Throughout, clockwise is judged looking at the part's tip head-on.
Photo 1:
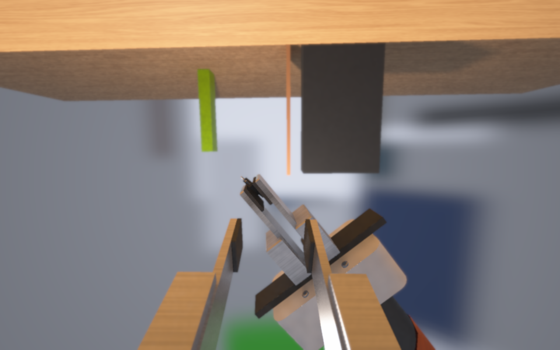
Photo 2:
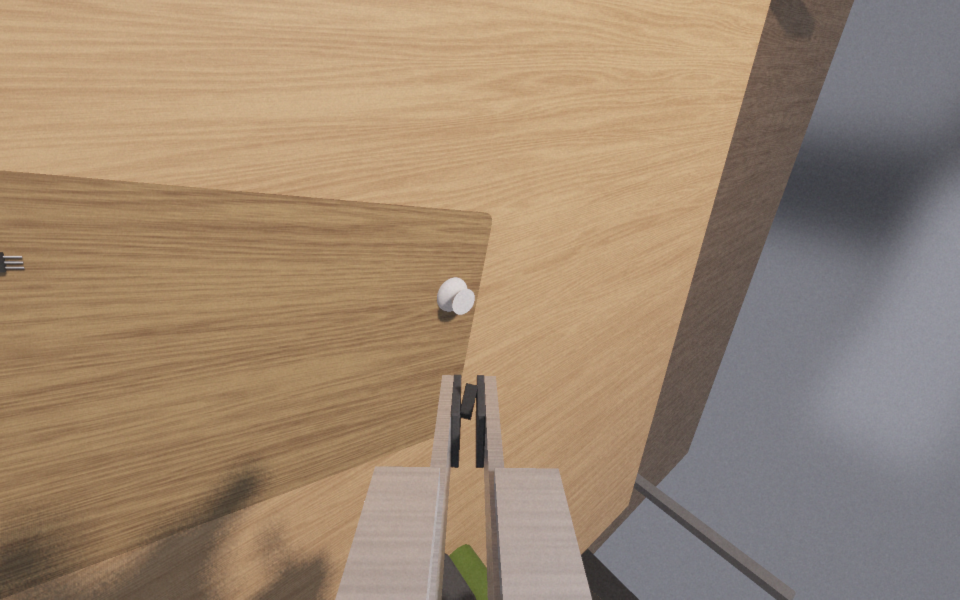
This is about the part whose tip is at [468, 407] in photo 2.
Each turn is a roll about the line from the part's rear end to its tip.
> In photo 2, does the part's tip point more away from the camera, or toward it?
away
